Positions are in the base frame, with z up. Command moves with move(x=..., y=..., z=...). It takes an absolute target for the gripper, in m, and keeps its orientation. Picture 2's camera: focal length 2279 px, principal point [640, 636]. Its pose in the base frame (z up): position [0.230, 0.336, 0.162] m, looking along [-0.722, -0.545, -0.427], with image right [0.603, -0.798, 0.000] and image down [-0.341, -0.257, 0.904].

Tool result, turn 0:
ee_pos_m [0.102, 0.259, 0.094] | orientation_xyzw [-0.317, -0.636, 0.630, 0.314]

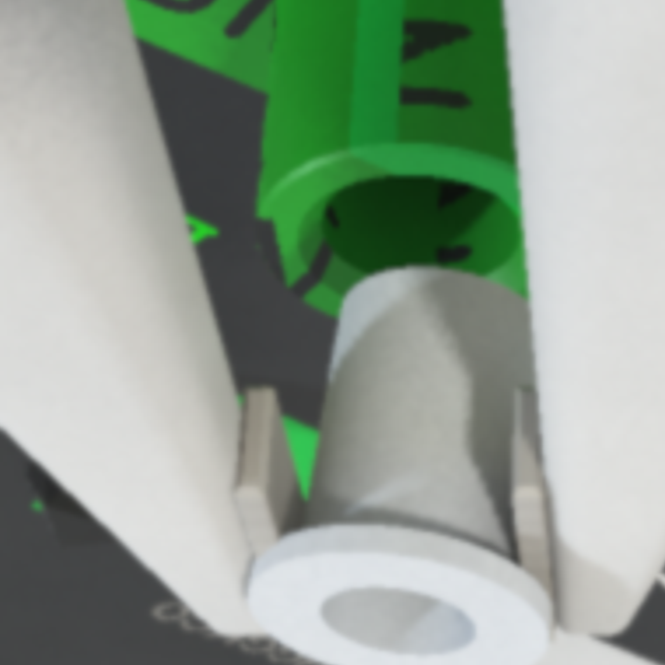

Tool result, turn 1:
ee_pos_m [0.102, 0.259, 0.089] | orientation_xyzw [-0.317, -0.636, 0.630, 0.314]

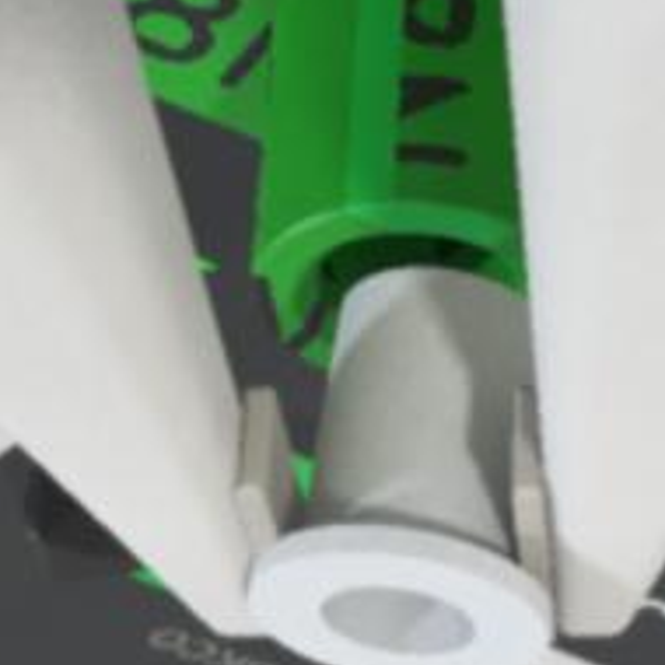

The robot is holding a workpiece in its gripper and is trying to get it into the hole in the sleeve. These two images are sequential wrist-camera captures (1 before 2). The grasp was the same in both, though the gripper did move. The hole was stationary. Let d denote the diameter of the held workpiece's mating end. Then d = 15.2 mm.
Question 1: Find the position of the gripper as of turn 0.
[0.102, 0.259, 0.094]

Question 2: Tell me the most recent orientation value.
[-0.317, -0.636, 0.630, 0.314]
